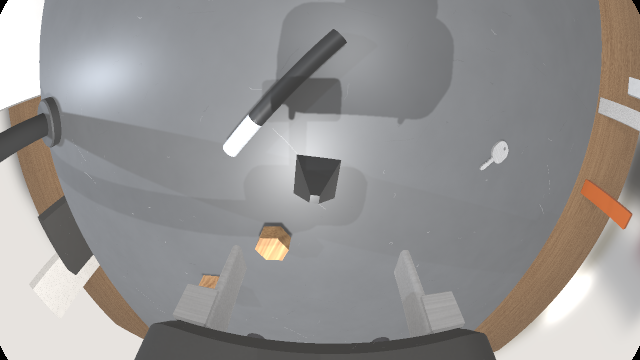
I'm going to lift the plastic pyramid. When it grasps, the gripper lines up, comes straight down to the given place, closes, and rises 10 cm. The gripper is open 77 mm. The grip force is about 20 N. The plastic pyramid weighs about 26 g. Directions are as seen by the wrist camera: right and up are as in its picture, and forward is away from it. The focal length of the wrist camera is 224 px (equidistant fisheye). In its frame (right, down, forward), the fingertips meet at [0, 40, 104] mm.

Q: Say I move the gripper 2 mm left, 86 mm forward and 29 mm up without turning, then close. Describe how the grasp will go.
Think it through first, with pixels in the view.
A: Open fingertips: [273, 191] and [362, 193]
Their height above the table: 29 mm
Way in: clear.
The fingers overlap it by 12 mm from their tips.
Width at the pads: 17 mm
Once gripped, the pads press on it about 25° from head-on.
Weight: about 26 g
Center of mass: [315, 183], 0 mm horizontally from the middle of where it's gripped
The pads can hold that.
Answer: It's held firmly, and lifts cleanly.

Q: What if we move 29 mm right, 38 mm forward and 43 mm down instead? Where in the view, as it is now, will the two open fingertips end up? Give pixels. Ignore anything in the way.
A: [306, 297] and [411, 293]

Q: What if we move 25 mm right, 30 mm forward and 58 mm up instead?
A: [298, 148] and [419, 153]
